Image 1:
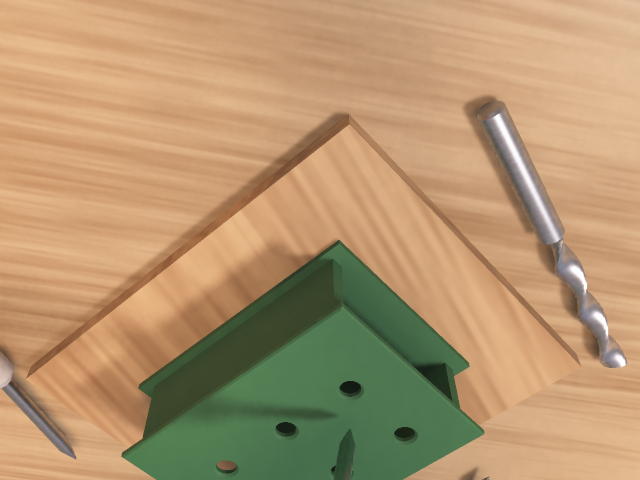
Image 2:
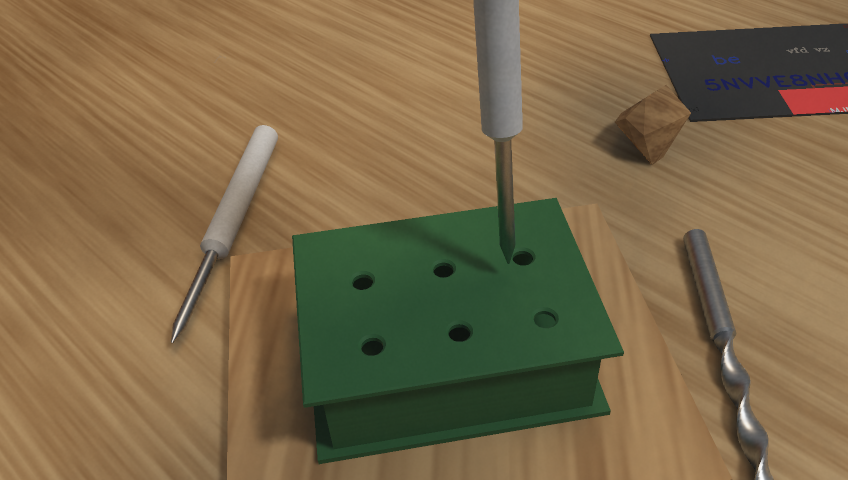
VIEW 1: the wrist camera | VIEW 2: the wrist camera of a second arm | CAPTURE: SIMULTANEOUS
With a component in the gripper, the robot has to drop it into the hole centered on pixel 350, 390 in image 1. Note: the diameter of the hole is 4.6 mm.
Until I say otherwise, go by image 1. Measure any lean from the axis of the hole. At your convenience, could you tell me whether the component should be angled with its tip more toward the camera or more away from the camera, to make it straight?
Toward
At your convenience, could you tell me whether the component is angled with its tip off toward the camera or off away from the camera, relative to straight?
Away
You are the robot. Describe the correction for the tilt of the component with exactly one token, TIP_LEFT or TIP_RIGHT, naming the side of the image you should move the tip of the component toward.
TIP_LEFT
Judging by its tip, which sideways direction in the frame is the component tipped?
Right
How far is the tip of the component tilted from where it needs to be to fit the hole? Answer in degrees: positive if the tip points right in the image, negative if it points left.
+8°
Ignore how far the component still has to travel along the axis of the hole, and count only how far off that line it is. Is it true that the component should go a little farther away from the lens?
No
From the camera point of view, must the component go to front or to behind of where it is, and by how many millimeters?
To front, 7 mm
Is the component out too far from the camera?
Yes
